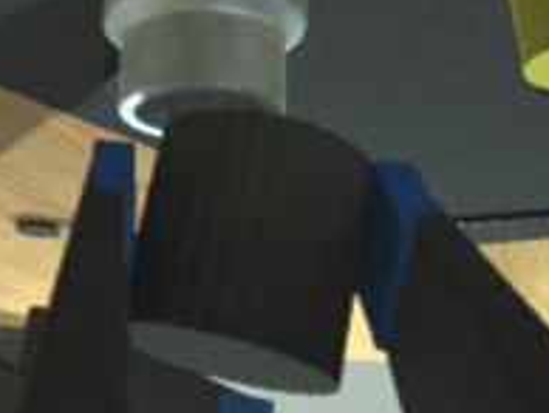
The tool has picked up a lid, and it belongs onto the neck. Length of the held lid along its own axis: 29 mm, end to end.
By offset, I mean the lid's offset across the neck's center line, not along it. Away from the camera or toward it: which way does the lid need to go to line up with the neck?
toward

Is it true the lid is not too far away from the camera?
No

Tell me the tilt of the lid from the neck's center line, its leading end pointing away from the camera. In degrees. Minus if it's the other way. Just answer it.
4.5

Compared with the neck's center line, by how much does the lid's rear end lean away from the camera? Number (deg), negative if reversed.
-4.5

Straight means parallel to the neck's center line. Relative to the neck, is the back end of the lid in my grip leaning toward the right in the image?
No

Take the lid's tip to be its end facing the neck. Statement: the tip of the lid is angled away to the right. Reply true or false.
true
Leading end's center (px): (264, 155)
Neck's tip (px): (200, 115)
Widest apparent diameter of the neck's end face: 161 px
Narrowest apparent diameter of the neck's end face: 54 px
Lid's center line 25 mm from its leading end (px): (228, 328)
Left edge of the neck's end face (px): (121, 113)
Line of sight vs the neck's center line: 70.0°
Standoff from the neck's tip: 4.3 mm
